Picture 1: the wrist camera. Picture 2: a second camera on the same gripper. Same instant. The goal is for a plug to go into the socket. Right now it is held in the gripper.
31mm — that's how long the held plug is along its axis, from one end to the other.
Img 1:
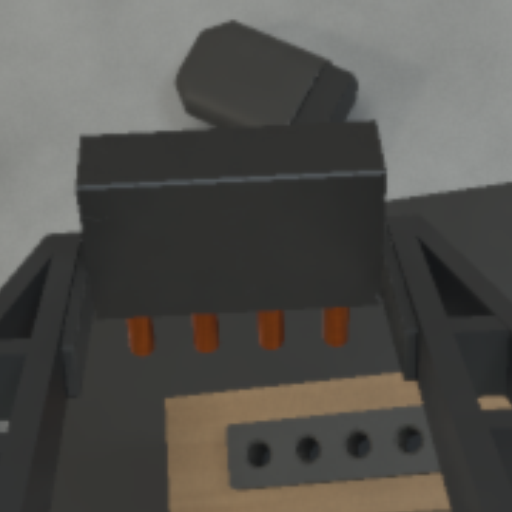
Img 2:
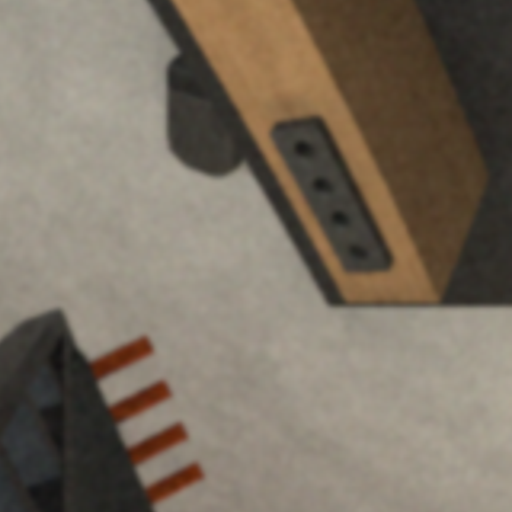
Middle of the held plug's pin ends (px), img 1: [239, 341]
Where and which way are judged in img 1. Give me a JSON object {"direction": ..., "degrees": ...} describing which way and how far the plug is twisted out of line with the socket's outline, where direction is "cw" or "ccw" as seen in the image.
{"direction": "ccw", "degrees": 3.5}
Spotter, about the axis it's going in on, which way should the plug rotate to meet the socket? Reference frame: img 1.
Clockwise
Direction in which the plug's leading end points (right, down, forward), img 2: [0.89, -0.42, 0.20]
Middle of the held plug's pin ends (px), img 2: [176, 409]
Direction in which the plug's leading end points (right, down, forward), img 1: [0.05, 0.76, 0.65]
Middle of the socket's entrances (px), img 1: [332, 446]
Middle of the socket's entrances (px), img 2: [331, 204]
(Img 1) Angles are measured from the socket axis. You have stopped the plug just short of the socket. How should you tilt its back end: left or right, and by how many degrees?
Left, 12.7°
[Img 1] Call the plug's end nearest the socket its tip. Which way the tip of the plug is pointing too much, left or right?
It points too much to the left.
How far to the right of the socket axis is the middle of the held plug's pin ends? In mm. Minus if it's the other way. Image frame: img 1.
-1
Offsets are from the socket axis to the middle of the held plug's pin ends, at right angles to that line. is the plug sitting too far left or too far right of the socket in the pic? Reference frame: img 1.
too far left
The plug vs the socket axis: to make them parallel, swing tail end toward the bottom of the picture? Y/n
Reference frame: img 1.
Yes
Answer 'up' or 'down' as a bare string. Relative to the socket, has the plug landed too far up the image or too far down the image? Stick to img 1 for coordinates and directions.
up
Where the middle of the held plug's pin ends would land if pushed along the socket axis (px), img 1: [324, 396]
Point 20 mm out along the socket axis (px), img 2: [286, 284]
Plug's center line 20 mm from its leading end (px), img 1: [233, 225]
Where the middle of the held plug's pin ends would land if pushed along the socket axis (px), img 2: [297, 209]
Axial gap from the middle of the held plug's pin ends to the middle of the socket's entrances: 47 mm
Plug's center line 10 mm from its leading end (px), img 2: [119, 438]
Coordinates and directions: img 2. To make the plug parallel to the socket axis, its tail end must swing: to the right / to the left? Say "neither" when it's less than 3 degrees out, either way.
Right
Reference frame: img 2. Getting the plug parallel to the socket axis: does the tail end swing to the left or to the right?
Right
